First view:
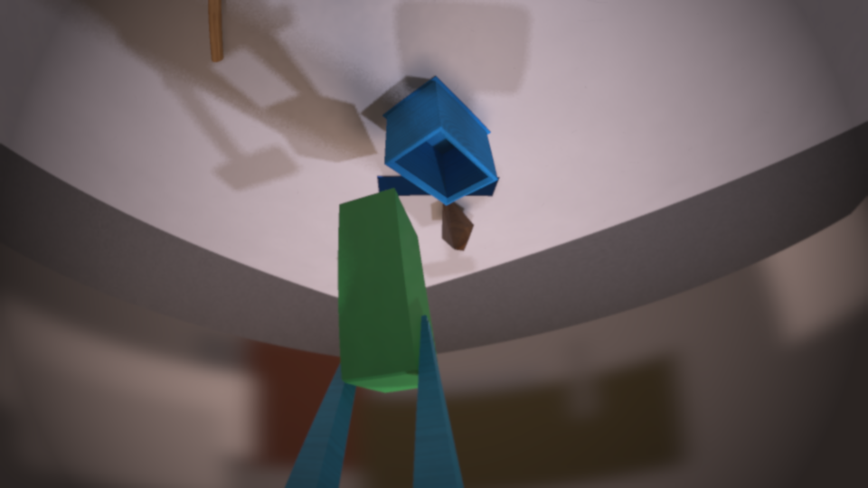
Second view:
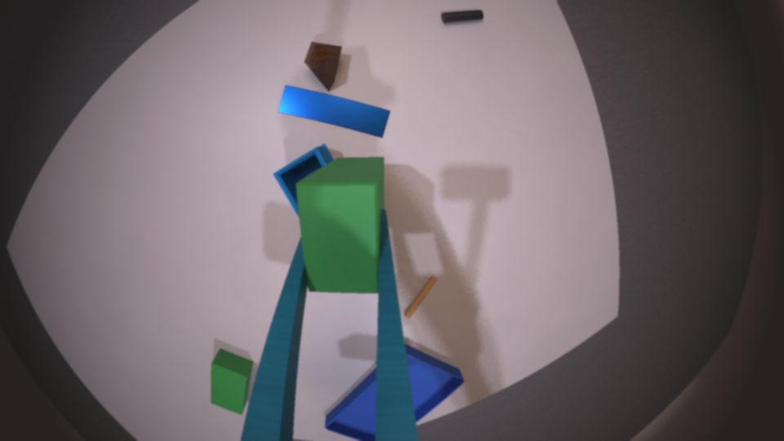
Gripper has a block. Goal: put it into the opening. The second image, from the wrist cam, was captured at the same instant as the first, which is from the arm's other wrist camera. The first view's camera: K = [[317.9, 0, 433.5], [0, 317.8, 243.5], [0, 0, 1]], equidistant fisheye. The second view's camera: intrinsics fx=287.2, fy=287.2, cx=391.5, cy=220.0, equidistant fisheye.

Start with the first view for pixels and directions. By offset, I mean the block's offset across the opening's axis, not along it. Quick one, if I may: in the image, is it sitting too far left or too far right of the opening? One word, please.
left
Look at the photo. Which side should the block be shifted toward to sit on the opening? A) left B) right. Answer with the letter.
B
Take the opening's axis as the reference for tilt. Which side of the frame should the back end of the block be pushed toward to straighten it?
Left
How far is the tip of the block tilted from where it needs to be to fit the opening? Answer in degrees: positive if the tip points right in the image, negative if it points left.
-5°
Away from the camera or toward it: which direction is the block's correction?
Toward the camera.
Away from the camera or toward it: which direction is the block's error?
Away from the camera.
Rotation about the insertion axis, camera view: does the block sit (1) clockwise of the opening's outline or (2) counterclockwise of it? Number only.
1
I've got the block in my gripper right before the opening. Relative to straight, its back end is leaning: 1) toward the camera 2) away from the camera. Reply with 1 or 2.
1
